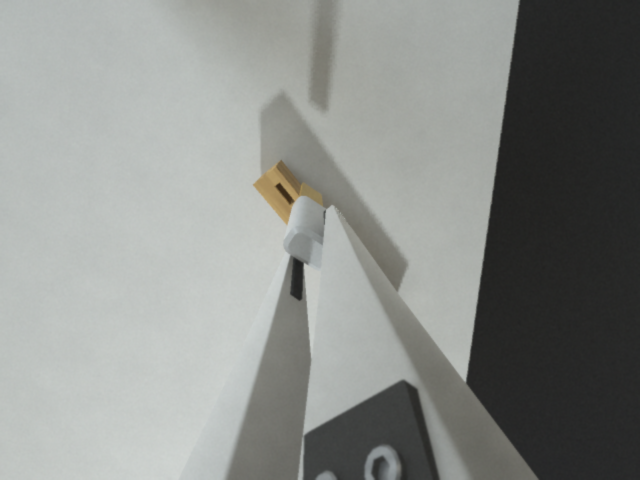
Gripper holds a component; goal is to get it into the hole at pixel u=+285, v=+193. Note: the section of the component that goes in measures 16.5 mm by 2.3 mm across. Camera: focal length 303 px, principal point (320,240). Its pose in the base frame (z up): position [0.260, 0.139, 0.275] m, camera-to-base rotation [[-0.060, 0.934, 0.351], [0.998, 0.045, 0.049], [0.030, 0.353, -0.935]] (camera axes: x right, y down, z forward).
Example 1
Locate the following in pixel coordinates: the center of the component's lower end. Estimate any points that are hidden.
(311,188)
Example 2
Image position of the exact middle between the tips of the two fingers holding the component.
(313,226)
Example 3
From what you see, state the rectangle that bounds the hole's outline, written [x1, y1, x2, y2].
[274, 182, 295, 205]
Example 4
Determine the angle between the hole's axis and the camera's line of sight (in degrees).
13
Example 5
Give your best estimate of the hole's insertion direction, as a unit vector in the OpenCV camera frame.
[-0.03, -0.35, 0.94]
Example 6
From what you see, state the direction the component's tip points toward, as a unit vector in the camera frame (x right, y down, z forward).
[-0.03, -0.34, 0.94]
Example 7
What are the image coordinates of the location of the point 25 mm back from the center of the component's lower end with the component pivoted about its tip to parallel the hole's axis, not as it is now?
(311,195)
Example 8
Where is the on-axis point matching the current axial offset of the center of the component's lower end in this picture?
(284,194)
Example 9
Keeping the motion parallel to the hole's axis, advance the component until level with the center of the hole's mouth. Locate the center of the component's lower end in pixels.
(311,187)
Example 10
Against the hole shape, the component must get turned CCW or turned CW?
CW
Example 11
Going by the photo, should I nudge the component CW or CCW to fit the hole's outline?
Nudge it 19° CW.
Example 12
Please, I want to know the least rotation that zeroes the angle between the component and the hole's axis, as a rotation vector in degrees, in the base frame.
[0, 1, 0]
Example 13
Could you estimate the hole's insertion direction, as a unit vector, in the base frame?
[0.00, 0.00, -1.00]
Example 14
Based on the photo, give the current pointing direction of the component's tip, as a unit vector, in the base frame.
[0.01, 0.01, -1.00]
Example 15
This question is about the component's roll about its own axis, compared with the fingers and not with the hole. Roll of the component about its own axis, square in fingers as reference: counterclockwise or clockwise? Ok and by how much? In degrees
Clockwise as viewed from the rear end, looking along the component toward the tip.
11 deg counterclockwise
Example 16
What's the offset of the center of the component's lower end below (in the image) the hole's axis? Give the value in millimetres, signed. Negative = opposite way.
-4.6
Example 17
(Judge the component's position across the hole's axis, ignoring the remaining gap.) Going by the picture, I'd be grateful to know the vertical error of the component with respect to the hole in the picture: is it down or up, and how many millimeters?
Up, 4.6 mm
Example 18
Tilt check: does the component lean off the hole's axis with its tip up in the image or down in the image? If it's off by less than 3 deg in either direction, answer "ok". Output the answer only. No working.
ok
